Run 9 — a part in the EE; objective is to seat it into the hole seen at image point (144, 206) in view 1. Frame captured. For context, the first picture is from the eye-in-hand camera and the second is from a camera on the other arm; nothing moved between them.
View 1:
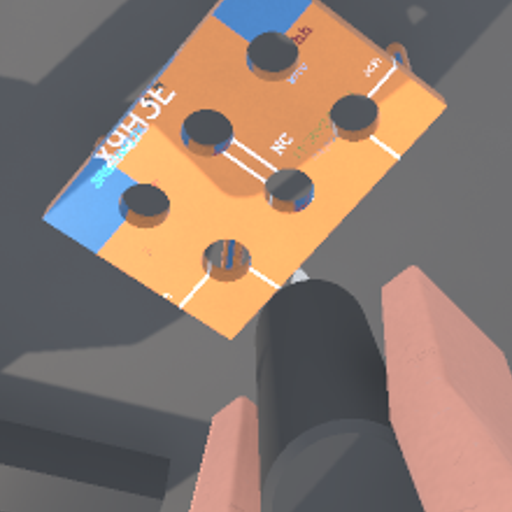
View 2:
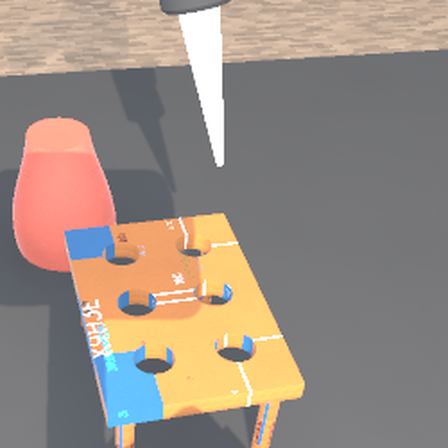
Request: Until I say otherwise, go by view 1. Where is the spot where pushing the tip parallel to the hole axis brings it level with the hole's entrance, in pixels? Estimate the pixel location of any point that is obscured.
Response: [298, 176]
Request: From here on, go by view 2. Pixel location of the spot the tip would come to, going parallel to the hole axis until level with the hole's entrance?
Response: [207, 284]
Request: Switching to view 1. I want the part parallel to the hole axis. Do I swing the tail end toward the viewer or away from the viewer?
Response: away
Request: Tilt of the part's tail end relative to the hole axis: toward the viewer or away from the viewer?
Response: toward
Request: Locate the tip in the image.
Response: [299, 274]
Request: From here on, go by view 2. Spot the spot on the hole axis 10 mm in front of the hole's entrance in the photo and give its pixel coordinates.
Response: [155, 330]
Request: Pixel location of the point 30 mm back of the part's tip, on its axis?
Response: [201, 29]
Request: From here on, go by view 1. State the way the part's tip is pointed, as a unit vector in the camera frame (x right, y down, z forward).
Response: [-0.12, -0.03, 0.99]
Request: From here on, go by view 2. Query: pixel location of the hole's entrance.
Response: [154, 358]
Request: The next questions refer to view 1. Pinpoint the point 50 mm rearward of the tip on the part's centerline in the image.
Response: [318, 368]
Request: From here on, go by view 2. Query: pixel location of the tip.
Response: [220, 164]
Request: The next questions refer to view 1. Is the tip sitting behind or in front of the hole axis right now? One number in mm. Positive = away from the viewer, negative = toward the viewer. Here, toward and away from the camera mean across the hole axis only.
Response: -11.6
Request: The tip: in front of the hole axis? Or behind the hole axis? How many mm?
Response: in front, 11.6 mm
